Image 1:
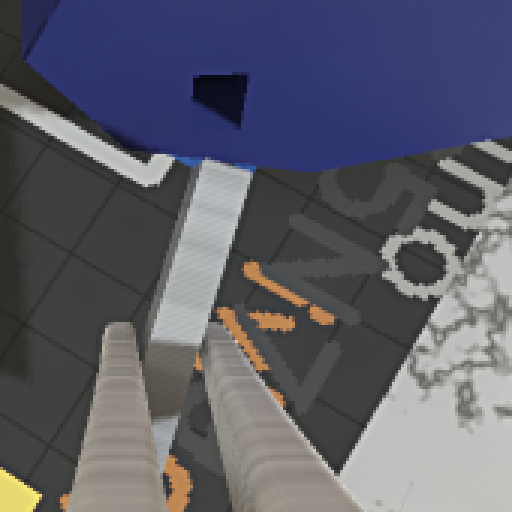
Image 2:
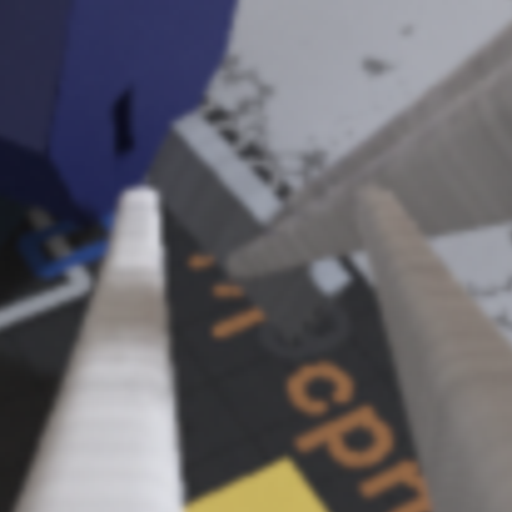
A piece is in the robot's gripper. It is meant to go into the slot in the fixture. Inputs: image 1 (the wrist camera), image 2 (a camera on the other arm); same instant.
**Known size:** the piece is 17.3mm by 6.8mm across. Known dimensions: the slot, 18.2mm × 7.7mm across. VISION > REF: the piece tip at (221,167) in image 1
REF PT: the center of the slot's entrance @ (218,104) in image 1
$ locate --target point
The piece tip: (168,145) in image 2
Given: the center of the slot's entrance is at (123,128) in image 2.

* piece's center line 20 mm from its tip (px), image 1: (181,301)
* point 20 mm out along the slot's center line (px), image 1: (224,233)
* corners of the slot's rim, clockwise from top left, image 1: (193,76), (249,73), (240,129), (190,131)
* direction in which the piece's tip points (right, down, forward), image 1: [0.28, -0.96, -0.04]
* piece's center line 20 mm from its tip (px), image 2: (237,220)
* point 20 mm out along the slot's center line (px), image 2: (215,162)
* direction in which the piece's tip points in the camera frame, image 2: [-0.63, -0.69, 0.34]
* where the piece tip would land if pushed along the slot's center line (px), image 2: (123,128)
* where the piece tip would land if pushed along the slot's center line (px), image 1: (218,103)

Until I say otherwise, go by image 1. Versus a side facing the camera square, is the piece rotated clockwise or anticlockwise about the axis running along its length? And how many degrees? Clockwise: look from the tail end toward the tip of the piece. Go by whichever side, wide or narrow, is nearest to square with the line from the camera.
5° clockwise

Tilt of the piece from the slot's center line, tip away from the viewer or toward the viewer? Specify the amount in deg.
17° toward

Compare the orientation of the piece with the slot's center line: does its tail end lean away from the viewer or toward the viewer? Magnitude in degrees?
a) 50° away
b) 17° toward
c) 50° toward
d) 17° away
d
